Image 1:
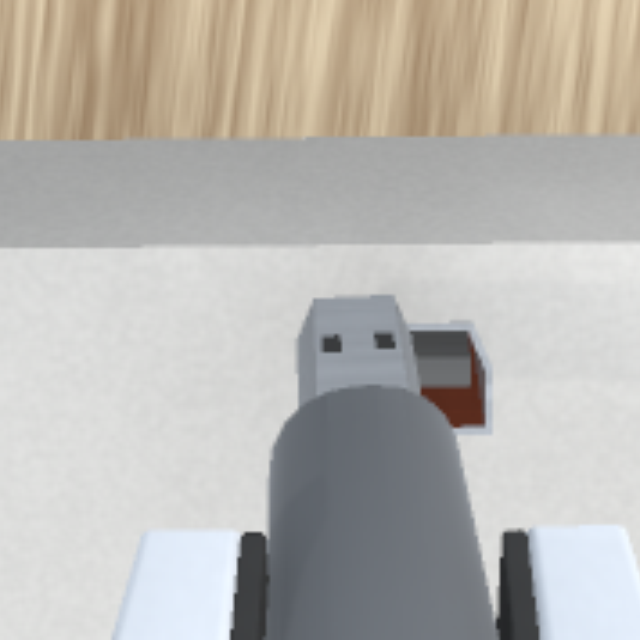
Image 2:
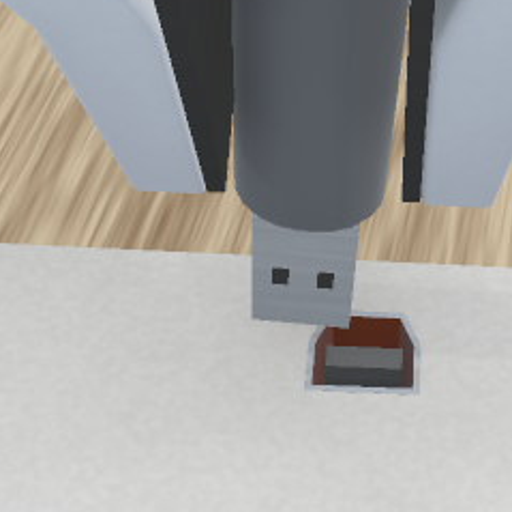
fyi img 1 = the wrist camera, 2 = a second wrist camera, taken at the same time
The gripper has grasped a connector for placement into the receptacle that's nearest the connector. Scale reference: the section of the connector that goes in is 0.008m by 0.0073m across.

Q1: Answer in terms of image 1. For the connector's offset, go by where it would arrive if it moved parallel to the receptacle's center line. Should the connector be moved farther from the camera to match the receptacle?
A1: Yes
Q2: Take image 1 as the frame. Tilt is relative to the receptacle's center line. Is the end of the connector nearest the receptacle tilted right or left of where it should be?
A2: left
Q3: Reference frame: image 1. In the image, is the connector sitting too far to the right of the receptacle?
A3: No
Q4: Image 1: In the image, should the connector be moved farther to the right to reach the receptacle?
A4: Yes
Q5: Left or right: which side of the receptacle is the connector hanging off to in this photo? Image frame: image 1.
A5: left
